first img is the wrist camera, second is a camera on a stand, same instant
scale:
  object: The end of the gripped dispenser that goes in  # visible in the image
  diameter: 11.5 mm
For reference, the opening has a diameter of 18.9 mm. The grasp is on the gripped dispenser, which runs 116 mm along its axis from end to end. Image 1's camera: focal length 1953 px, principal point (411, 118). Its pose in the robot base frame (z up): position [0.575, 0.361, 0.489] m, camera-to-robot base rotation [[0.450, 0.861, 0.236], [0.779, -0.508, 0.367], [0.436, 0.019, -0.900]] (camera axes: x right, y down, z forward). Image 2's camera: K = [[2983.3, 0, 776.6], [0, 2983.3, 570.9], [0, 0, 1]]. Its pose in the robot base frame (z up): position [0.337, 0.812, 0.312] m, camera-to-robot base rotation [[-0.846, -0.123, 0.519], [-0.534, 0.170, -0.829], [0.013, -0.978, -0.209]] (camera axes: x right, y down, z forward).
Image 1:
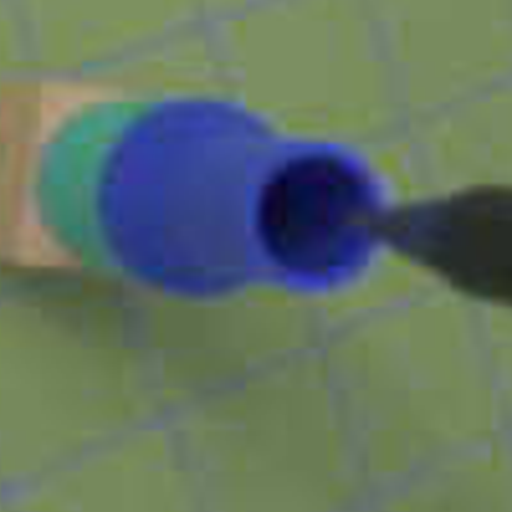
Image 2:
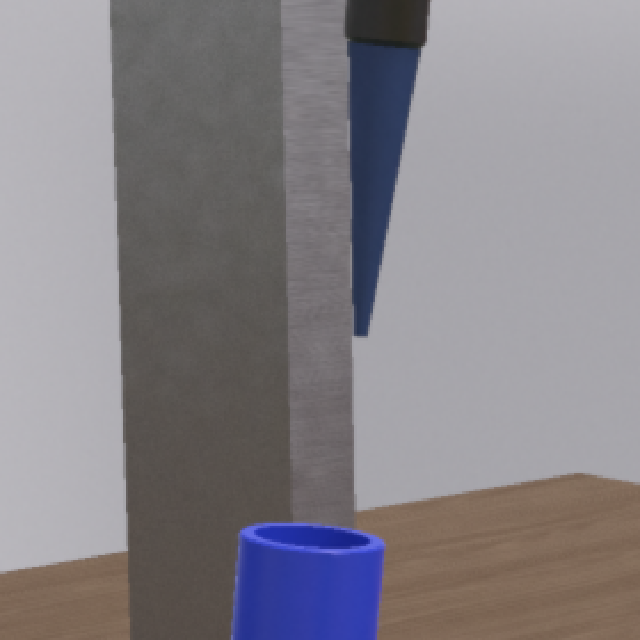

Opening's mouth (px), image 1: (315, 216)
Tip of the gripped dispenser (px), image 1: (354, 220)
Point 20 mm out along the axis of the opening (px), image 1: (357, 223)
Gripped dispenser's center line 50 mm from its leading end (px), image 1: (497, 243)
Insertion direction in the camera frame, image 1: [-0.35, 0.00, 0.94]
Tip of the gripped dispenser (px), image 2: (360, 336)
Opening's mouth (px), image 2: (312, 536)
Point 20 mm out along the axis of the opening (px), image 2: (322, 414)
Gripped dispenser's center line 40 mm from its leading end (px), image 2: (381, 84)
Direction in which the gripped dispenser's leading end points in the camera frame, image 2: [-0.11, 0.98, 0.18]
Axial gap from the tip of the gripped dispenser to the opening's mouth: 33.0 mm
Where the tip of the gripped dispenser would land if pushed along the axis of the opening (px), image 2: (343, 538)
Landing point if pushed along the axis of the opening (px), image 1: (284, 209)
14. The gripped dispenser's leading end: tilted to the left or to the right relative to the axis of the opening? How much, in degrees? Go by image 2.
0 degrees
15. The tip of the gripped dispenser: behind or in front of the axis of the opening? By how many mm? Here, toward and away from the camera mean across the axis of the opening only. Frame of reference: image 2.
Behind, 0.6 mm
